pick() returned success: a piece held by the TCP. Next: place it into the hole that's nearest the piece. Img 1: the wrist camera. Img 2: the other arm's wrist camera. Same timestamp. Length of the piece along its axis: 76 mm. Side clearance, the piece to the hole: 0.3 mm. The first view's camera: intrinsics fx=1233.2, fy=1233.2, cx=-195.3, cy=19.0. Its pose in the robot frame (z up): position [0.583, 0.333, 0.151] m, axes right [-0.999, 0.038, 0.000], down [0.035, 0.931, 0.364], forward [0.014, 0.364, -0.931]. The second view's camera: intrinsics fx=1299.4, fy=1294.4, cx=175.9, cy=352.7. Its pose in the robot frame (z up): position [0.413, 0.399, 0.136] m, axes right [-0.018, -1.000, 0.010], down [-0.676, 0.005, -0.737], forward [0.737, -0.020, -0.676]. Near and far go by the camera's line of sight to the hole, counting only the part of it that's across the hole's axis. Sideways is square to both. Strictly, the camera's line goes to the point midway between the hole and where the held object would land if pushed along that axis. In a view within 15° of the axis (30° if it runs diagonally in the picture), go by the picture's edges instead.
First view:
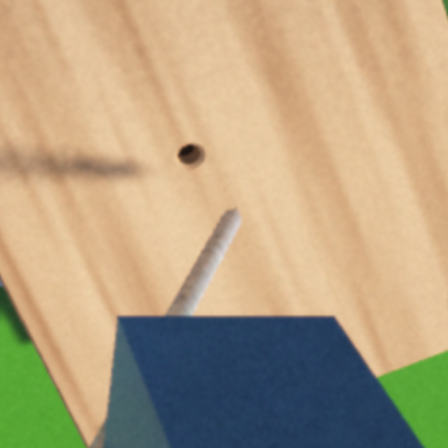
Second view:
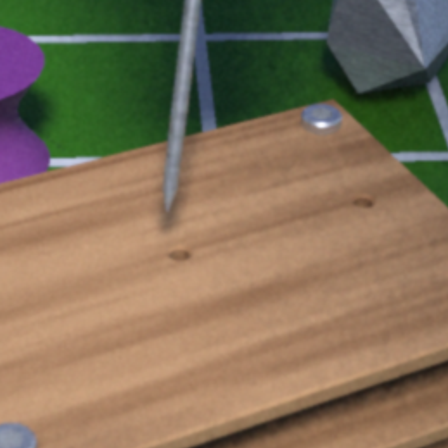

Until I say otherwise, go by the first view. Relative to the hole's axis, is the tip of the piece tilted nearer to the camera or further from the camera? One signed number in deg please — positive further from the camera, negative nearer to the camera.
22.5
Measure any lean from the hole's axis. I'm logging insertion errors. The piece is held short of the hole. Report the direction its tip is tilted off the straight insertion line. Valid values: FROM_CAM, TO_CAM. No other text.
FROM_CAM
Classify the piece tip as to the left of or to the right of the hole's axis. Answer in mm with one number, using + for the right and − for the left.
1.2
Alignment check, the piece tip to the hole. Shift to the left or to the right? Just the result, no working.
left
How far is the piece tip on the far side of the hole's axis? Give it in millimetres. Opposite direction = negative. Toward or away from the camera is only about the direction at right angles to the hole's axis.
2.7
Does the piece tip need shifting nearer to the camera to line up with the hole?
yes
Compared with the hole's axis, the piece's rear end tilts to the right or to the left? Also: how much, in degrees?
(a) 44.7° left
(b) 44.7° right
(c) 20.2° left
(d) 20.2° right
c
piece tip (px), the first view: (236, 208)
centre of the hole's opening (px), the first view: (190, 156)
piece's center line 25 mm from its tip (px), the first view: (179, 312)
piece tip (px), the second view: (167, 211)
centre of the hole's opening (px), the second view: (179, 252)
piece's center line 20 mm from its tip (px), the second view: (187, 44)
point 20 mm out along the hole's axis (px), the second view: (181, 118)
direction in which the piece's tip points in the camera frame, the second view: [-0.12, 0.97, 0.23]
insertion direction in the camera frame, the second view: [-0.01, 0.74, 0.68]
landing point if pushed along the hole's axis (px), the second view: (166, 264)
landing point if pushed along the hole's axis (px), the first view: (211, 169)
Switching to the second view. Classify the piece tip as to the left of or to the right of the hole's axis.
left
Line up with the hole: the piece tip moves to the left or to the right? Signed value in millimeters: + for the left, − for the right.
-1.6
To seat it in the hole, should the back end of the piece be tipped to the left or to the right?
left
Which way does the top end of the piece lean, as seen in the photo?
Right
